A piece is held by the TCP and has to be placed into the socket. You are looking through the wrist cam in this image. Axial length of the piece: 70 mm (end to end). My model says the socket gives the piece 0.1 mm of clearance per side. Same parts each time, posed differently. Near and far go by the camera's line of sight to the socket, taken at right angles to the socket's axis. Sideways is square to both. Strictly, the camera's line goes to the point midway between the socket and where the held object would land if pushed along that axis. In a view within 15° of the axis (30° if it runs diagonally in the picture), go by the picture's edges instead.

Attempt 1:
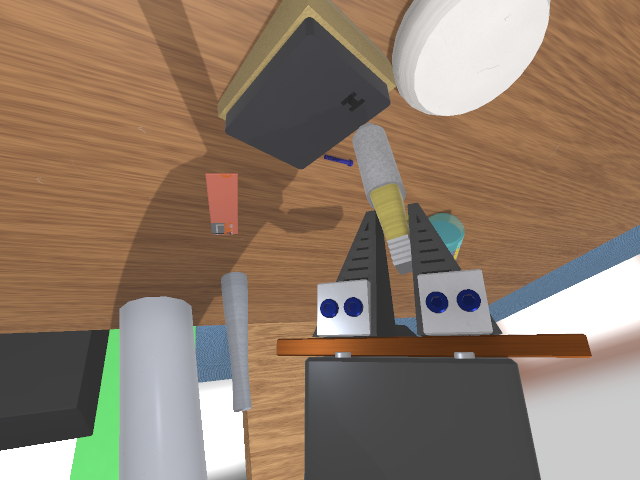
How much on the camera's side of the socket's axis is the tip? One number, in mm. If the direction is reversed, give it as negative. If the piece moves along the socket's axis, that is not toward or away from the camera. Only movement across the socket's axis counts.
-5.9
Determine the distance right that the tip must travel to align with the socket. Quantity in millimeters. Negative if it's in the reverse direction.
-4.1
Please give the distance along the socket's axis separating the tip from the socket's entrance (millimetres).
10.6

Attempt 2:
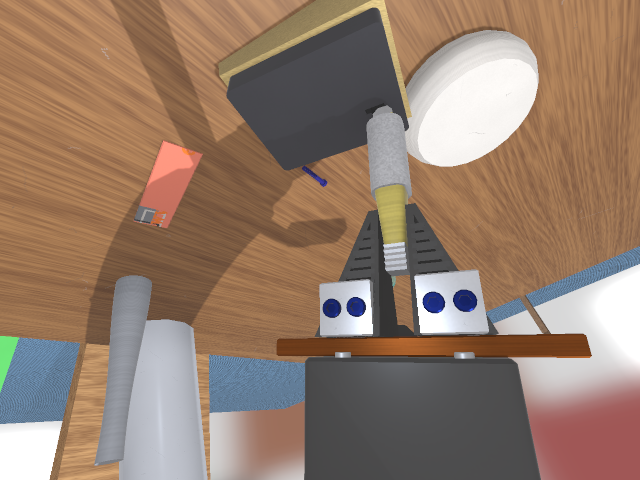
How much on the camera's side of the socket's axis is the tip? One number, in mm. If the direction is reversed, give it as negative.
1.7
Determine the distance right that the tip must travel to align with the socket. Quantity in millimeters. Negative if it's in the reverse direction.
-3.0
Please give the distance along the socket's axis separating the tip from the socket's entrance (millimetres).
0.7

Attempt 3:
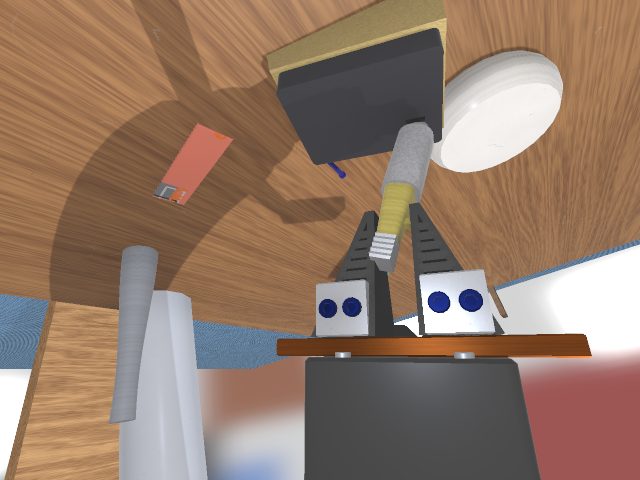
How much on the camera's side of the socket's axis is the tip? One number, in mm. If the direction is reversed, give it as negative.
2.4
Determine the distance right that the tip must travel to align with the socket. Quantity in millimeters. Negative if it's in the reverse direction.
-1.7
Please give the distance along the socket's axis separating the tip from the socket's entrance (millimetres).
3.3

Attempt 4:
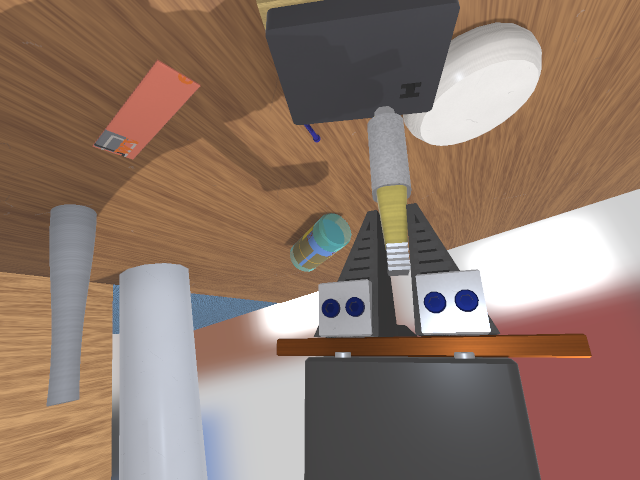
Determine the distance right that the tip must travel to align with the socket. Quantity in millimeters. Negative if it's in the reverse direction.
11.6
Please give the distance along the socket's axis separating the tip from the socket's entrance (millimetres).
8.1
